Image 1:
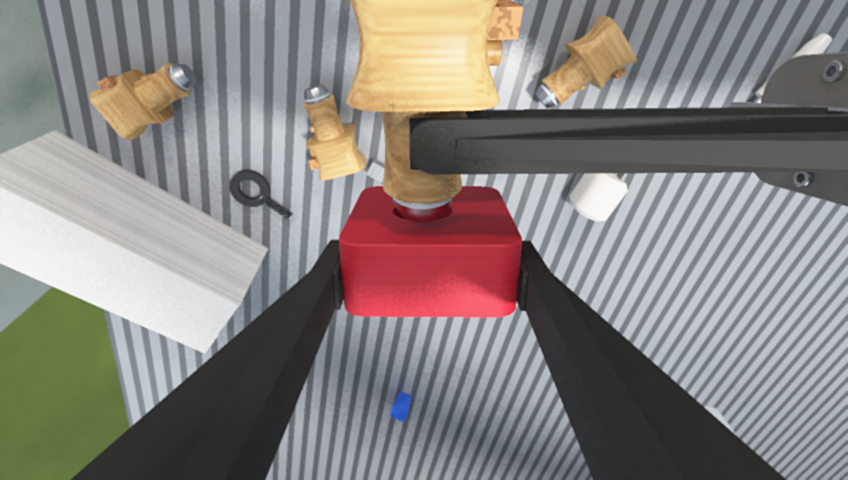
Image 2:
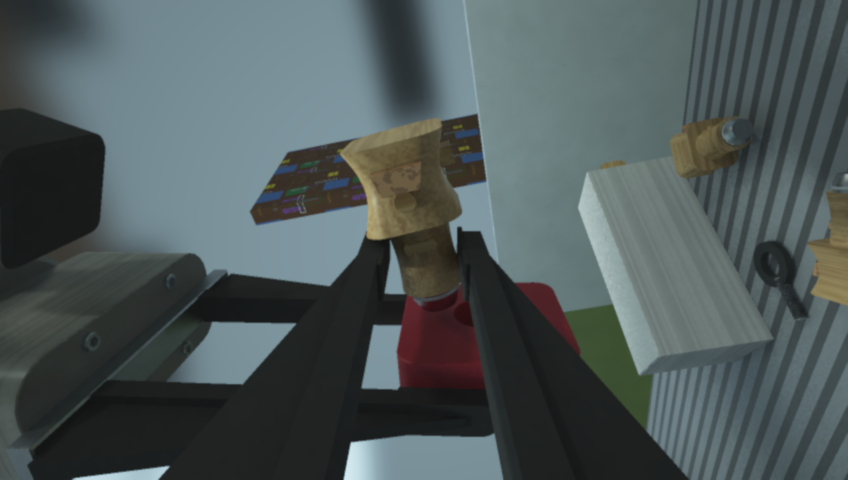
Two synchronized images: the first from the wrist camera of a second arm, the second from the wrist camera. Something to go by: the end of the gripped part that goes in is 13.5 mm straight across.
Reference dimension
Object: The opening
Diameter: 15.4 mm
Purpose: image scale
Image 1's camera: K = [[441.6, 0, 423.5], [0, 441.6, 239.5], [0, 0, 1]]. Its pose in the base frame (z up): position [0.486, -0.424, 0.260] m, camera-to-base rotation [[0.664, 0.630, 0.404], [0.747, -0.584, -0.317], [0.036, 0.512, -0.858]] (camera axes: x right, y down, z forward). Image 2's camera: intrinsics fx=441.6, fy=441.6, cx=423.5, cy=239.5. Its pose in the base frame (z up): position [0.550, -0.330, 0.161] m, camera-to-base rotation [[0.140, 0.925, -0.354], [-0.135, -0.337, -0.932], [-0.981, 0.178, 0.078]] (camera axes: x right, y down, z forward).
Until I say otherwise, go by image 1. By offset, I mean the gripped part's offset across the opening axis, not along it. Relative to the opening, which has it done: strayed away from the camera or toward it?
toward
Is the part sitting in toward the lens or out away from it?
in
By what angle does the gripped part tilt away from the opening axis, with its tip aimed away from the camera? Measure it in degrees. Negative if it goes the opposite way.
11
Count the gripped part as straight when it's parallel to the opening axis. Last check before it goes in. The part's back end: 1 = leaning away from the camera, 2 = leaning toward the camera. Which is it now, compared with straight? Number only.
2
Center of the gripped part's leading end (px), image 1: [422, 210]
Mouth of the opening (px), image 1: [422, 210]
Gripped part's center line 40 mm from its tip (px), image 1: [422, 16]
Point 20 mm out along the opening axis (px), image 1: [422, 131]
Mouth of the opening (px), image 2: [480, 312]
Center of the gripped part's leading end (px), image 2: [439, 301]
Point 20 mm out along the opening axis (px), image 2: [479, 247]
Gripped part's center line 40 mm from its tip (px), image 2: [401, 164]
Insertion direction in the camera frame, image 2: [0.06, 0.93, 0.36]
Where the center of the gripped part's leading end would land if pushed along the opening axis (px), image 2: [439, 313]
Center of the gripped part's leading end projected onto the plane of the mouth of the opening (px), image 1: [422, 226]
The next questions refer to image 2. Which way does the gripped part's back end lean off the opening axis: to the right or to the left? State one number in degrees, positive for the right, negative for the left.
-11
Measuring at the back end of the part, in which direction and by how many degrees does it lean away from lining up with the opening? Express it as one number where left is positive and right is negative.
+11°
